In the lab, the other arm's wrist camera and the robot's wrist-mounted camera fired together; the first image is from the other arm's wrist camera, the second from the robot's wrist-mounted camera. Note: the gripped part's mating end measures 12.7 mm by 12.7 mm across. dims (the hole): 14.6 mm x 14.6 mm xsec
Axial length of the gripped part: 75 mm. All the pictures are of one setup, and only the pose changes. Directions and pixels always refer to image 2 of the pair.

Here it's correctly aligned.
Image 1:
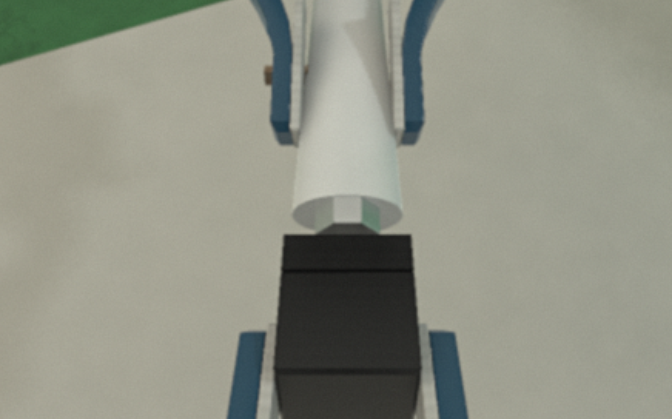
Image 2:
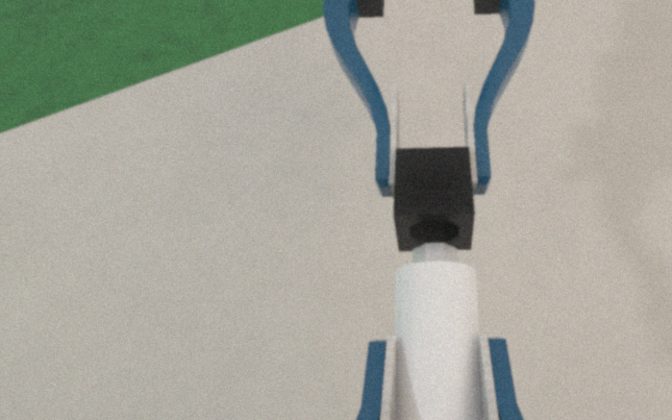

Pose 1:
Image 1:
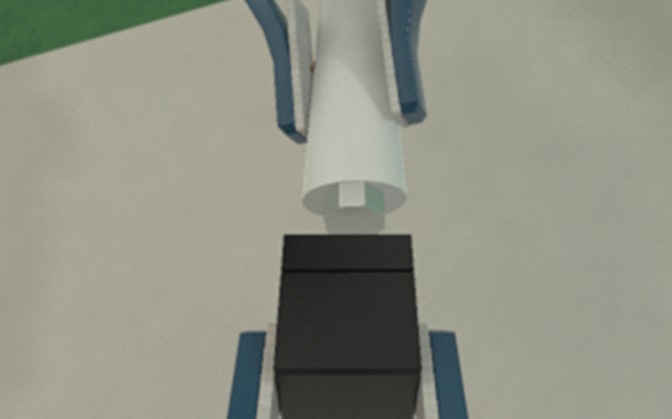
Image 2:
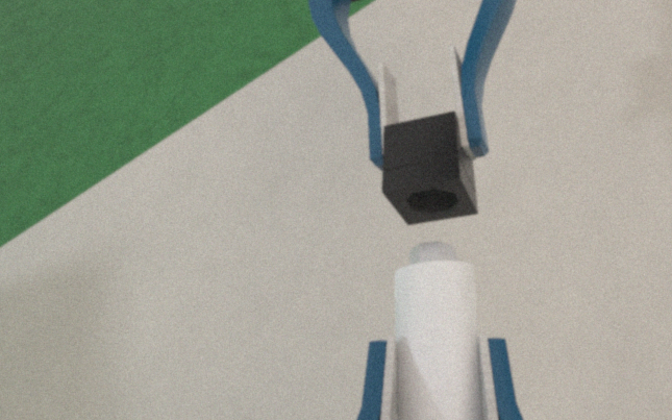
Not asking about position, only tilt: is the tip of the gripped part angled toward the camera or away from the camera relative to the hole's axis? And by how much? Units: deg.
0.0°
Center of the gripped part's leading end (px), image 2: (433, 250)
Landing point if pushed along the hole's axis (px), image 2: (431, 210)
